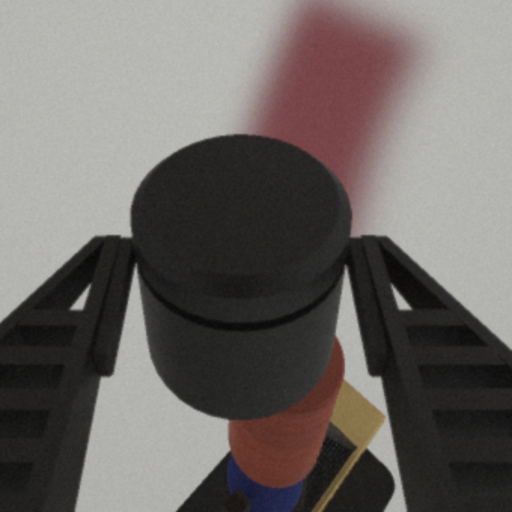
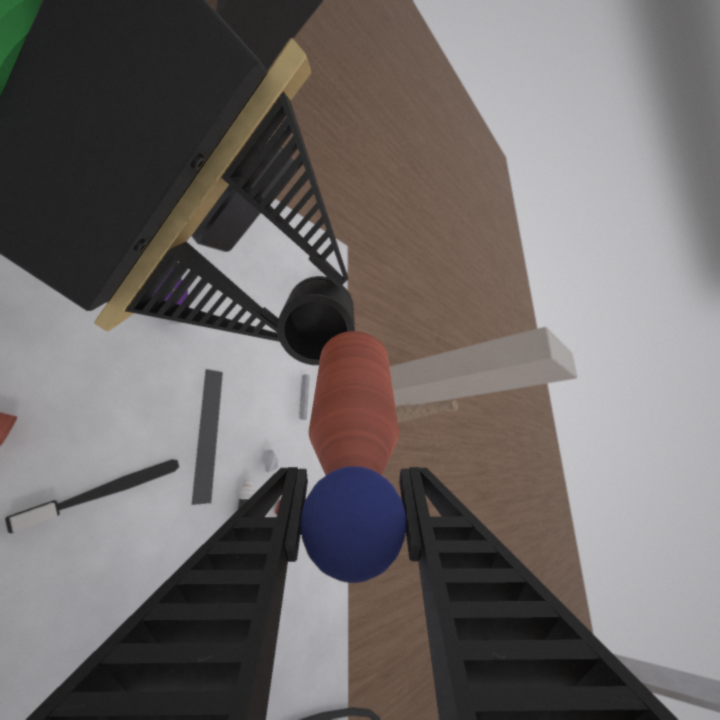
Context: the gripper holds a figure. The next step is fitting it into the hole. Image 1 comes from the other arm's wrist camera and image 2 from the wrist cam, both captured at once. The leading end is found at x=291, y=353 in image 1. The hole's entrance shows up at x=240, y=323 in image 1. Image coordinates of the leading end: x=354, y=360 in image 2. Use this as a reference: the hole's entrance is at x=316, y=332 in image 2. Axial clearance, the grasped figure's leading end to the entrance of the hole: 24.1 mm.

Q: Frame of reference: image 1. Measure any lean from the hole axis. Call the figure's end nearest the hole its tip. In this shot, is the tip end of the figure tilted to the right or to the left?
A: It's tilted to the right.
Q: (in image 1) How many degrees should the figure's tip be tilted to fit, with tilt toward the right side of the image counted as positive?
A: -4°
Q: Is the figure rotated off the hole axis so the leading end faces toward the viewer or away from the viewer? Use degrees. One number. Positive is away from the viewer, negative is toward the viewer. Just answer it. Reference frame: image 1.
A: -2
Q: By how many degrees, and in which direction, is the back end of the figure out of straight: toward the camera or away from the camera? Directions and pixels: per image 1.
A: 2°, away from the camera
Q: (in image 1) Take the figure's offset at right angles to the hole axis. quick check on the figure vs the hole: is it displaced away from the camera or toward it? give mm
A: away from the camera, 10.6 mm
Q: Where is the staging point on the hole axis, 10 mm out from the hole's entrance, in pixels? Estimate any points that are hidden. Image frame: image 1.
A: x=240, y=360
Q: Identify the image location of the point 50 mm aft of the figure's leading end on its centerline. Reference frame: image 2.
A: x=353, y=495
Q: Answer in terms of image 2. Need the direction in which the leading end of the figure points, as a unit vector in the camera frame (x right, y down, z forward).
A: [-0.01, -0.53, 0.85]
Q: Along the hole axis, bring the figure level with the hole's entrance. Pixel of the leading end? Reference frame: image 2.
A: x=353, y=330
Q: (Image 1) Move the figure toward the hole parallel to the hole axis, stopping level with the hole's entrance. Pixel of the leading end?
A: x=298, y=272
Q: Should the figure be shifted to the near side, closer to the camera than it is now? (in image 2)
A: No
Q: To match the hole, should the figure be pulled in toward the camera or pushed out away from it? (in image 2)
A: Pushed out
